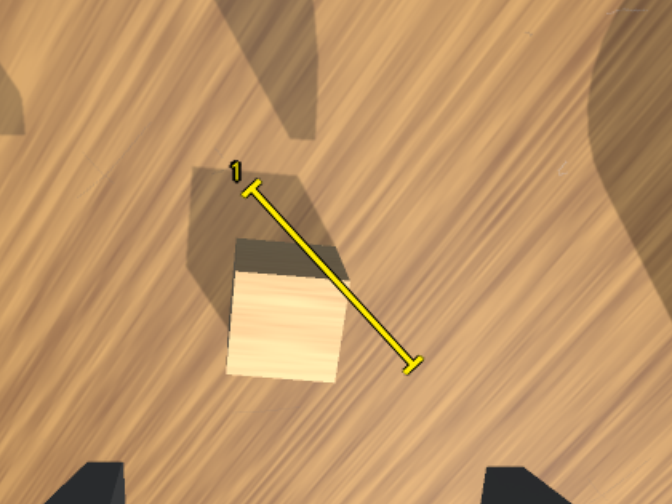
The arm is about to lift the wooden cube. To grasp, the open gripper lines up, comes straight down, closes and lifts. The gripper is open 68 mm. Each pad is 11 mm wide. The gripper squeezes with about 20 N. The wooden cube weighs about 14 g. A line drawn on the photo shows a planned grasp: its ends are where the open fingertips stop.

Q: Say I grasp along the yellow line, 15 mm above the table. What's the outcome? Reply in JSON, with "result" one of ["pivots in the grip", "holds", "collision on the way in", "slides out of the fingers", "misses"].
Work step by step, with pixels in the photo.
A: Open fingertips: (251, 188) and (413, 365)
Way in: clear.
The fingers overlap it by 13 mm from their tips.
They meet a corner or a slope.
That's too steep for friction to hold.
Answer: {"result": "slides out of the fingers"}
